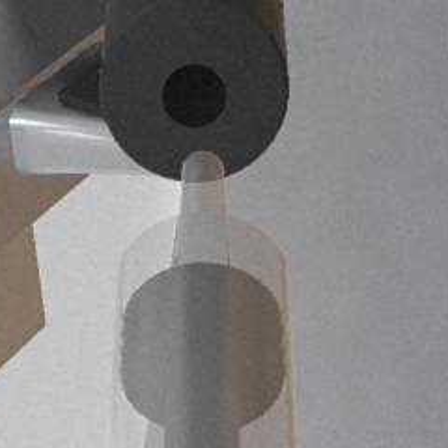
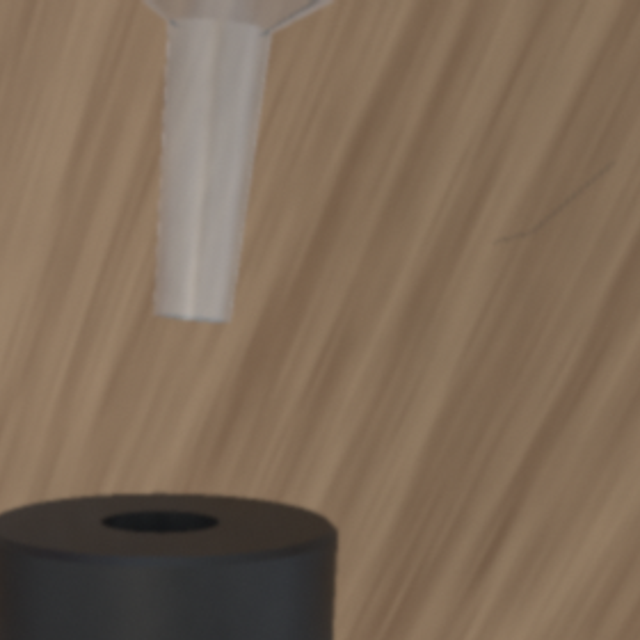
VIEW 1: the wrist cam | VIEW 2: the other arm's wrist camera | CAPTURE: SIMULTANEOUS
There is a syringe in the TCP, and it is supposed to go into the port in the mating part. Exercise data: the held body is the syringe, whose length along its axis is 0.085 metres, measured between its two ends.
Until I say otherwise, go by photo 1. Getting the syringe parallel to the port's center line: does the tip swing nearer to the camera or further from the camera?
Further

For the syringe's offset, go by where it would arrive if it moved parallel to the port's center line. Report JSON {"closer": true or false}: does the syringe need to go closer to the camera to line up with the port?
{"closer": true}

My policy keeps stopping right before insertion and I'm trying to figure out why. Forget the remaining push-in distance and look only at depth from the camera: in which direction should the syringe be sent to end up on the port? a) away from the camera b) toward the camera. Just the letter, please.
b

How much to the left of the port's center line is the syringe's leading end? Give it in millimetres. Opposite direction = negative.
-0.9

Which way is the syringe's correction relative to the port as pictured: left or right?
Left
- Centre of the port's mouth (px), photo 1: (194, 96)
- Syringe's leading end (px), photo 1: (203, 169)
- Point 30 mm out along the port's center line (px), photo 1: (192, 283)
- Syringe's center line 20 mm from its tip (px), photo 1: (202, 318)
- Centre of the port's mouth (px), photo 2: (160, 521)
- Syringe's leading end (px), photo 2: (192, 318)
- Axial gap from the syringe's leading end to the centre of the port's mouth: 10.1 mm
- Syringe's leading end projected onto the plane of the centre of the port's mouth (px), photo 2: (190, 518)
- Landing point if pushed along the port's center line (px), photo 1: (203, 112)

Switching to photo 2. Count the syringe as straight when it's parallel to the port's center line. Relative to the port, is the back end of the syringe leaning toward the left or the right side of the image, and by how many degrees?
Toward the right side, 5 degrees

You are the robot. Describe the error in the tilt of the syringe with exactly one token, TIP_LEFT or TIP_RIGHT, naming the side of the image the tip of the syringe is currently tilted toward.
TIP_LEFT

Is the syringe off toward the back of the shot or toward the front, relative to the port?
Toward the back

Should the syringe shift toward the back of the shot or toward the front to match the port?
Toward the front

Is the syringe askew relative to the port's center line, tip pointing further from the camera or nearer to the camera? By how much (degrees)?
0 degrees
